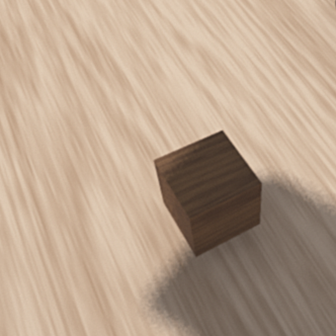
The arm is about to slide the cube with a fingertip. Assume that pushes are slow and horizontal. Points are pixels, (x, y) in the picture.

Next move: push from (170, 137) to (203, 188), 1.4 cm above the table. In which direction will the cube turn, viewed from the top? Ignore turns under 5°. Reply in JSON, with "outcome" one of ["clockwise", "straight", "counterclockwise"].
{"outcome": "straight"}

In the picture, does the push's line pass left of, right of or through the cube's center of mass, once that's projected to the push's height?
Through it

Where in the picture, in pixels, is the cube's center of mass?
(209, 193)

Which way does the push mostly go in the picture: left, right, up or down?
down
